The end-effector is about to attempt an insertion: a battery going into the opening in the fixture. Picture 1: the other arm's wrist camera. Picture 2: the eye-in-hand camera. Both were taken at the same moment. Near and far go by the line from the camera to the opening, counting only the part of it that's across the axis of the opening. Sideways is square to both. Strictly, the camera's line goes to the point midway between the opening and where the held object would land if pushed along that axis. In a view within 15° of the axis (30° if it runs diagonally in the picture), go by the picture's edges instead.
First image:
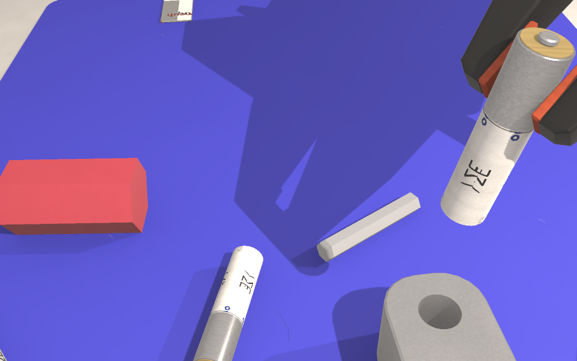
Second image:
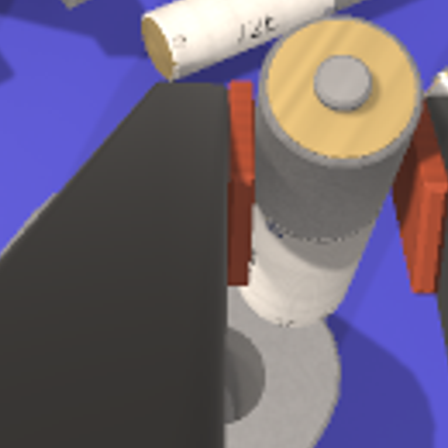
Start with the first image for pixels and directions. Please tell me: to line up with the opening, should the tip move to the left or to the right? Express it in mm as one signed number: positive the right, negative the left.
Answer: 0.4
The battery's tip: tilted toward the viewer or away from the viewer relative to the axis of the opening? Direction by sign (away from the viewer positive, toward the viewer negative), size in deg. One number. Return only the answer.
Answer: 1
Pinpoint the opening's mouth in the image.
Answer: (439,311)
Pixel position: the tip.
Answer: (462,209)
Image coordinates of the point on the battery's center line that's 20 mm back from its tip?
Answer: (495,143)
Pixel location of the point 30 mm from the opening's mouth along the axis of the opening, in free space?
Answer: (459,231)
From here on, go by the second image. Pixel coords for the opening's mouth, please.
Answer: (216,373)
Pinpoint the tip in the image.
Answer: (292,270)
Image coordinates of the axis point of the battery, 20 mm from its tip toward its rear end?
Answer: (310,203)
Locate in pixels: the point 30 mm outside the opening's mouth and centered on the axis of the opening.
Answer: (273,295)
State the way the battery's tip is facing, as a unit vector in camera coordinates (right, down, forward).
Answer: [-0.04, 0.44, 0.90]
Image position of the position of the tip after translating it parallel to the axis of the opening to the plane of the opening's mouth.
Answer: (219,371)
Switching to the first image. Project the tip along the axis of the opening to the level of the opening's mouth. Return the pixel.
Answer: (438,311)
